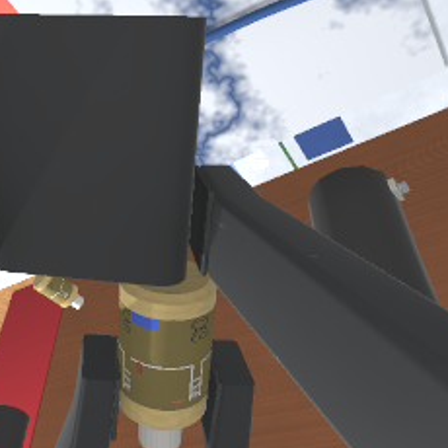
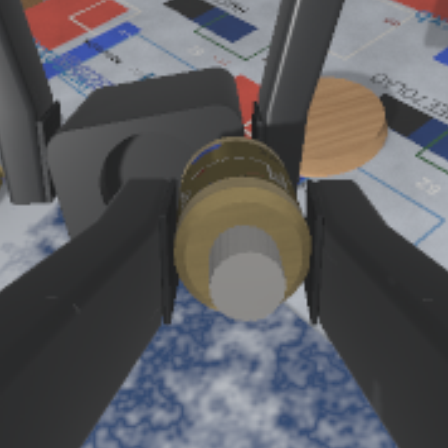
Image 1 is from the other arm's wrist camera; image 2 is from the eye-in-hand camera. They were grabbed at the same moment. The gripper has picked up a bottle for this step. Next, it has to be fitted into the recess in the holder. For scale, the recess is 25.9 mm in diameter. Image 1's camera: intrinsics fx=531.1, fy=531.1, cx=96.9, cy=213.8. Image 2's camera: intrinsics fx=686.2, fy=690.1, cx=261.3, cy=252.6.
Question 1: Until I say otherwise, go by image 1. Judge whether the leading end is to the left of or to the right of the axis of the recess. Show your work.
Leading end at (168, 274), recess at (94, 250)
Gap along the axis ≈ 6.0 mm
Pushed straight in, it lands at (169, 253)
Its miss has a component of 75.3 px to the right
Scale that way ≈ 3.95 px/mm
Offset = 75.3 / 3.95 = 19.1 mm
Answer: right
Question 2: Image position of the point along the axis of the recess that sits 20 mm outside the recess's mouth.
(93, 318)
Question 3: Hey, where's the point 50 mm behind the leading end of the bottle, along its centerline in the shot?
(159, 430)
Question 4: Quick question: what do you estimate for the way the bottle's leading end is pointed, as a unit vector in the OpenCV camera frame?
[0.00, -0.94, -0.34]
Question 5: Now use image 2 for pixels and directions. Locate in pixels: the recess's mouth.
(154, 185)
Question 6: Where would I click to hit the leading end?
(235, 187)
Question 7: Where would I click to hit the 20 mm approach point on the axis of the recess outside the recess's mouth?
(147, 215)
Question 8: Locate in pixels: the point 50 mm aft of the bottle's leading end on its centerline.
(247, 280)
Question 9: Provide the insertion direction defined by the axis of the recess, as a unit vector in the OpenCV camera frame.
[-0.06, -0.40, 0.92]
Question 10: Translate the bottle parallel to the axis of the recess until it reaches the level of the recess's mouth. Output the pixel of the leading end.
(234, 180)
